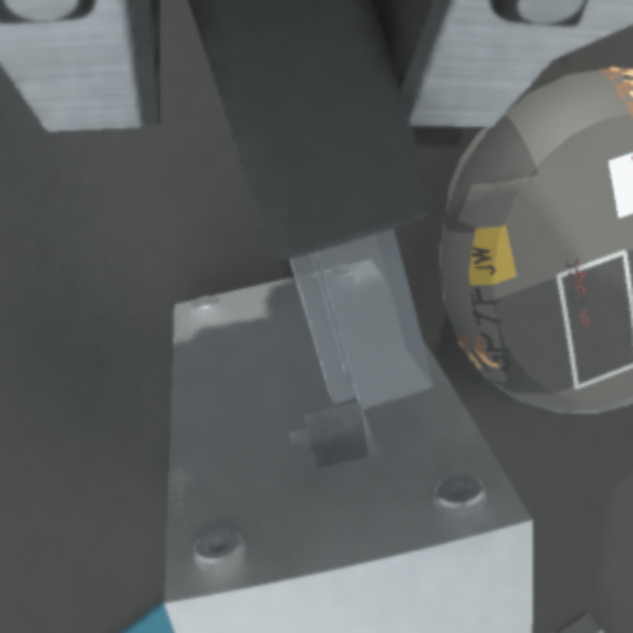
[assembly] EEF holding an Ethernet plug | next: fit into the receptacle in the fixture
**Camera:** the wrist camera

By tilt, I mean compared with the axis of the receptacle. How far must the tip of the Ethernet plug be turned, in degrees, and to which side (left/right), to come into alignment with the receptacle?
5.2 degrees, left
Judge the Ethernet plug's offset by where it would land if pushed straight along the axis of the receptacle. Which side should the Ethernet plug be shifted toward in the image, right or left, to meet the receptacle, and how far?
Left, 5.6 mm
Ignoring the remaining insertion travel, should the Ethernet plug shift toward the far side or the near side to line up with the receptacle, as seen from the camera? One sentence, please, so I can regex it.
It should shift toward the far side.
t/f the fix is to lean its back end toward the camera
true
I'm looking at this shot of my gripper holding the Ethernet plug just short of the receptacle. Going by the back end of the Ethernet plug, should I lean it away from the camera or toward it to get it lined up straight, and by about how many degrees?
Toward the camera, 8.1°
